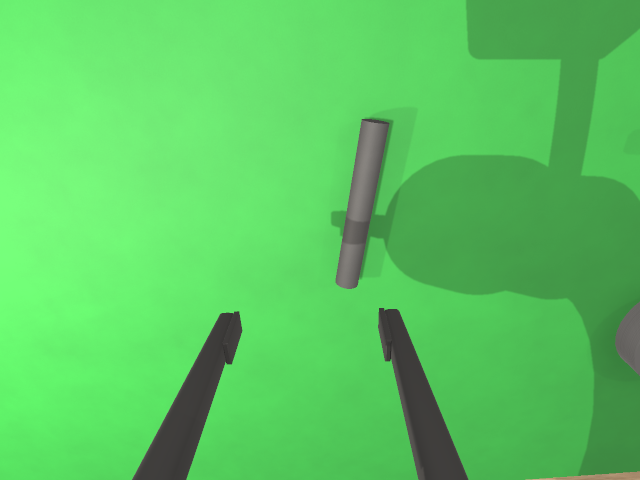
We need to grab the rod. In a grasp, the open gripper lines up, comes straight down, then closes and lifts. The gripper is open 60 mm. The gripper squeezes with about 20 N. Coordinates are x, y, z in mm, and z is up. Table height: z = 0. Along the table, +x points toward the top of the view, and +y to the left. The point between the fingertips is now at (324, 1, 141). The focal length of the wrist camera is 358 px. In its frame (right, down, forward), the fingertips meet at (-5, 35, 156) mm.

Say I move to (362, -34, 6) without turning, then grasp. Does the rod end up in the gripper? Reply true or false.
true
